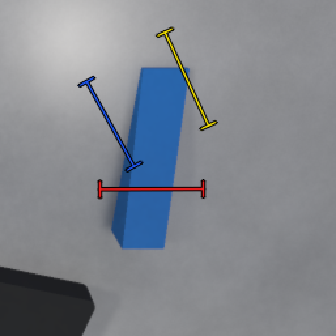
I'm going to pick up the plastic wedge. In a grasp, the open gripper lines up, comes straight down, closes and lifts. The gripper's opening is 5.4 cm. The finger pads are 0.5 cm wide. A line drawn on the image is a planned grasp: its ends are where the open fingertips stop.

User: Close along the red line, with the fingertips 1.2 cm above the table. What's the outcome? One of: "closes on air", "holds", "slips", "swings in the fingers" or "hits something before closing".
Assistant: holds
